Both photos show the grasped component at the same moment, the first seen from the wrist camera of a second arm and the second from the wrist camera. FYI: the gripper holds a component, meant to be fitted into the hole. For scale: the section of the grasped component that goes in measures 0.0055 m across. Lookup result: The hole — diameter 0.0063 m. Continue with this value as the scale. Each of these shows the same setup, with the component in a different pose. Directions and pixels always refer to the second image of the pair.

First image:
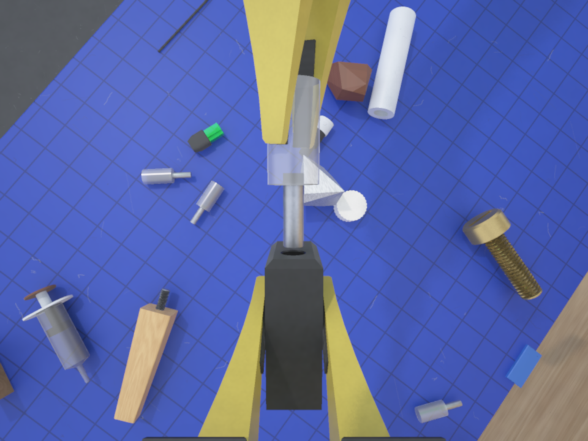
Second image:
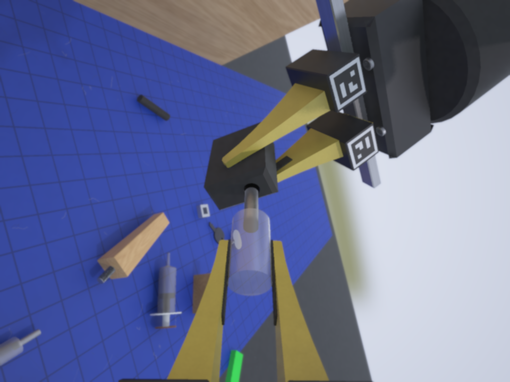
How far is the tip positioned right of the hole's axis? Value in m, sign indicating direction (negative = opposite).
-0.0001
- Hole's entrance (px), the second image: (251, 189)
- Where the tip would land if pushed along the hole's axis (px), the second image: (251, 189)

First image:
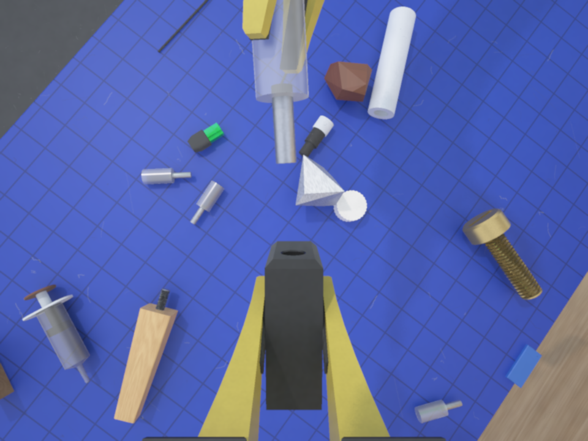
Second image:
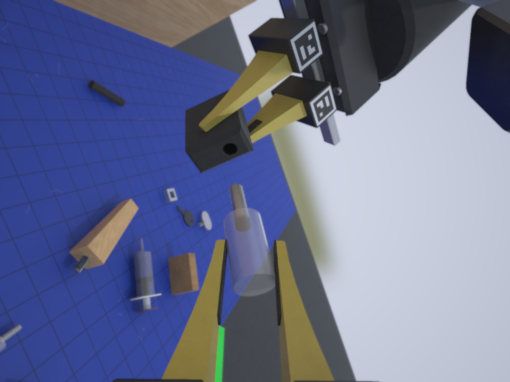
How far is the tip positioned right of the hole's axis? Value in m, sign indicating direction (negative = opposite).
-0.0004
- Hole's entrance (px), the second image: (230, 149)
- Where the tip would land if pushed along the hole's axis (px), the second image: (229, 153)
